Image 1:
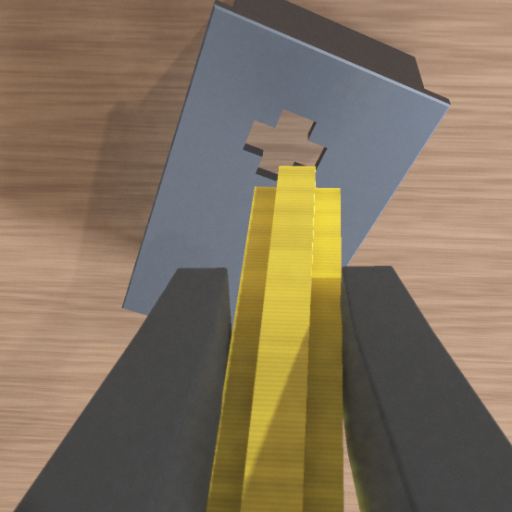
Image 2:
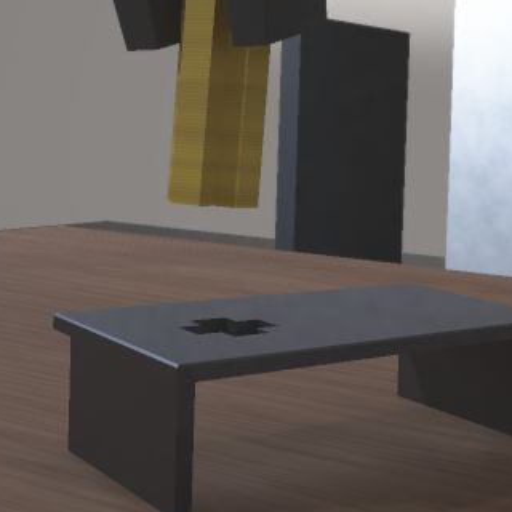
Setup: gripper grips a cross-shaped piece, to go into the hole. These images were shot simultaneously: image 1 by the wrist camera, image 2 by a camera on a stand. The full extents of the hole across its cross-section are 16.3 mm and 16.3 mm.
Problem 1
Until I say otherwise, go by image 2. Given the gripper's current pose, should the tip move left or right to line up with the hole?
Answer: Right
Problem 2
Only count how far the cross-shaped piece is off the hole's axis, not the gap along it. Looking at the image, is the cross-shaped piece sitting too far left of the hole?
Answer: Yes
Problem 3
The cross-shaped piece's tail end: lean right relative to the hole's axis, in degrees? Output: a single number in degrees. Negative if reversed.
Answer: 3
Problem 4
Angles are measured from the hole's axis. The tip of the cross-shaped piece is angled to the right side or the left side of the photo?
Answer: It is angled to the left side.
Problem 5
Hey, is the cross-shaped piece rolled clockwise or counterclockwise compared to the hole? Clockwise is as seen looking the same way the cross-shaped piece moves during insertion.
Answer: Counterclockwise
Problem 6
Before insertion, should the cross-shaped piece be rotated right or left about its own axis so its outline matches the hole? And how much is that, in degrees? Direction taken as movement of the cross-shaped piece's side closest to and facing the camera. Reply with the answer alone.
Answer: 23 degrees left
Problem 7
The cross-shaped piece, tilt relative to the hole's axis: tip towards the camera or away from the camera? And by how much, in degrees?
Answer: 1 degree towards
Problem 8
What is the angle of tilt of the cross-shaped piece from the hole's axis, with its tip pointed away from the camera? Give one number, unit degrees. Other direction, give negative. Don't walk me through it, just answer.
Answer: -1
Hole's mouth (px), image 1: (284, 148)
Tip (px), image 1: (297, 201)
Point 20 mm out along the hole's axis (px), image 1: (281, 204)
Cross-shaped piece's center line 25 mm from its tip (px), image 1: (290, 302)
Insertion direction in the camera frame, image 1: [0.04, -0.69, 0.72]
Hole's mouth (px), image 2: (229, 326)
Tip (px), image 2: (212, 204)
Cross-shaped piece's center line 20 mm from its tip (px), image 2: (221, 91)
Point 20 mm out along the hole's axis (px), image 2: (232, 215)
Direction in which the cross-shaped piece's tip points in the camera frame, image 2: [-0.08, 1.00, 0.01]
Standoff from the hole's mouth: 21.8 mm
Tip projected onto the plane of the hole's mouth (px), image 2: (208, 326)
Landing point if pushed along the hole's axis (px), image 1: (299, 140)
